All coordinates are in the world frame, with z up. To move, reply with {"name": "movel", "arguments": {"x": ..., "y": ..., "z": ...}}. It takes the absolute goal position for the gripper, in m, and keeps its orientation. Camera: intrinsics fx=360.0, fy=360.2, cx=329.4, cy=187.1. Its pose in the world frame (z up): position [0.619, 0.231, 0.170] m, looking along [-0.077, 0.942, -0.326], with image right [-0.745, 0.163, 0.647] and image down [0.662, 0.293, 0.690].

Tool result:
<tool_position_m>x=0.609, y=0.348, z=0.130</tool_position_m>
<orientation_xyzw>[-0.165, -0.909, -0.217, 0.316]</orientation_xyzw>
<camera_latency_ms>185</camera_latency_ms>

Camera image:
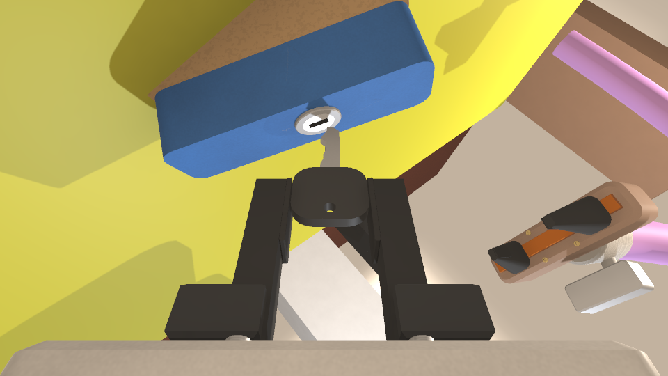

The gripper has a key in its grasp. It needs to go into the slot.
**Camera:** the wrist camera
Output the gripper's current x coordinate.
0.609

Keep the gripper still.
{"name": "movel", "arguments": {"x": 0.609, "y": 0.348, "z": 0.130}}

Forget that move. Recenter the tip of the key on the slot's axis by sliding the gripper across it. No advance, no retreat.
{"name": "movel", "arguments": {"x": 0.612, "y": 0.347, "z": 0.128}}
